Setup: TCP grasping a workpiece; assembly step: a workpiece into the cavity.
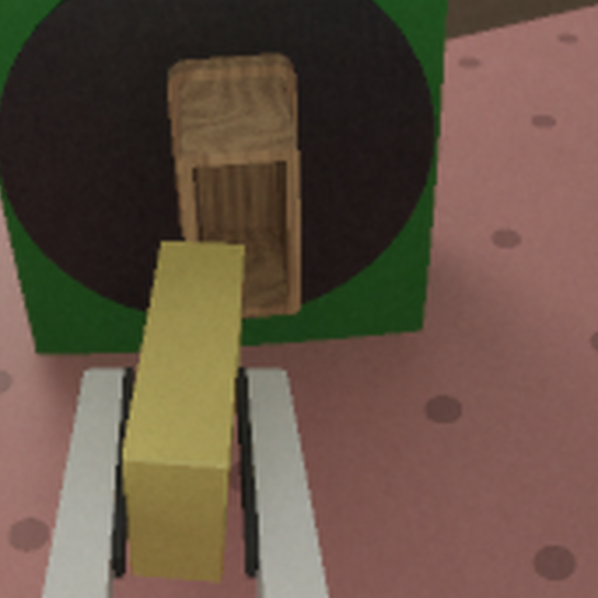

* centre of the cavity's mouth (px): [243, 240]
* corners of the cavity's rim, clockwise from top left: [191, 167], [286, 160], [288, 305], [204, 311]
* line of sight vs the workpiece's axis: 42.5°
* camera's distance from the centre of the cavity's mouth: 15.3 cm
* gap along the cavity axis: 1.8 mm
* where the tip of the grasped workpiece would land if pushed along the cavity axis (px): [202, 300]
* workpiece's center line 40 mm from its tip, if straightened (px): [206, 499]
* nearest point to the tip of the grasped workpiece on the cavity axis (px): [243, 247]

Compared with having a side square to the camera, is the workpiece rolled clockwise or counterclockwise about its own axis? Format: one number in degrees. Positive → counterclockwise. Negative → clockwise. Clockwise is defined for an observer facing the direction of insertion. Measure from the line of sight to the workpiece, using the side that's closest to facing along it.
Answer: +4.3

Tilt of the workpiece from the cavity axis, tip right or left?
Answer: right

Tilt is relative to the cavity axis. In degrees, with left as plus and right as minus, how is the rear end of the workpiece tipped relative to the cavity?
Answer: +5.4°

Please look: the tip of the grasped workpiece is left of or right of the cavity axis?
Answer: left

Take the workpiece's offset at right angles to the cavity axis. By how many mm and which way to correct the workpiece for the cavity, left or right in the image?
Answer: 7.2 mm right

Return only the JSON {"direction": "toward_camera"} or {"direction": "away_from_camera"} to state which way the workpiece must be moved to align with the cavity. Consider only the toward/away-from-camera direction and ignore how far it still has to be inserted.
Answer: {"direction": "toward_camera"}

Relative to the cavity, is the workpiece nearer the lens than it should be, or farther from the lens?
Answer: Farther
